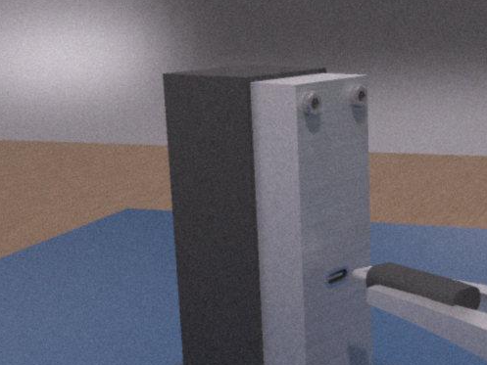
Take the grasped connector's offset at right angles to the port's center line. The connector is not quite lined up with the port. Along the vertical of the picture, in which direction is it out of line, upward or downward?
Upward
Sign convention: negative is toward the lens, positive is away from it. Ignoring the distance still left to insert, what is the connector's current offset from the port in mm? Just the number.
-1
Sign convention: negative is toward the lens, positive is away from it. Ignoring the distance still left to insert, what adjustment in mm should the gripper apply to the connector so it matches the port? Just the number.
1
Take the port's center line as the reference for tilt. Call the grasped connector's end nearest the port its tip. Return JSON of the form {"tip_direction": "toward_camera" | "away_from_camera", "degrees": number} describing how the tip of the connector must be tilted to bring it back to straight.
{"tip_direction": "toward_camera", "degrees": 9.6}
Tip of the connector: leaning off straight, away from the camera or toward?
Away
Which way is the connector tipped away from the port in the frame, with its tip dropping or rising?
rising
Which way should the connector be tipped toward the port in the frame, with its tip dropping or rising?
dropping
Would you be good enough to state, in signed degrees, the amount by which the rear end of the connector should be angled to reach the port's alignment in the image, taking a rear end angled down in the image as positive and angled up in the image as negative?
-4.1°
